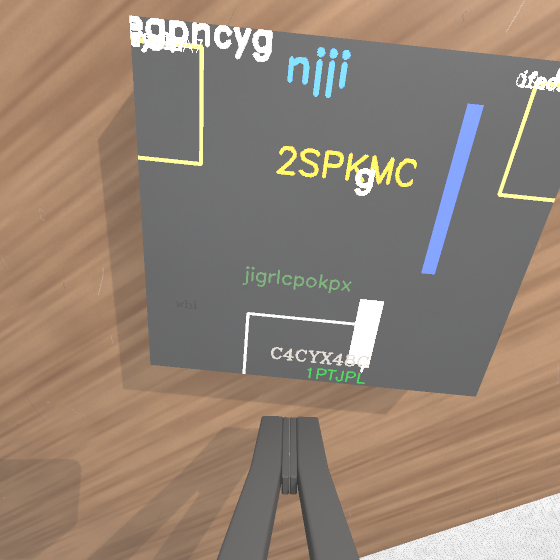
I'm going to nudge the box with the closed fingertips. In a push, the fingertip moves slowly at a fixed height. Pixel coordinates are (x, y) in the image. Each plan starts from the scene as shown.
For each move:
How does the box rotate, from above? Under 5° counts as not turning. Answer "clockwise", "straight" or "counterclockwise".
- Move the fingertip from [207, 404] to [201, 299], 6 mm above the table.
clockwise
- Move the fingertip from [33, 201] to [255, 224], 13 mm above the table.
straight
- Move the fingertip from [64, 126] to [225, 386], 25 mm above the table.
counterclockwise
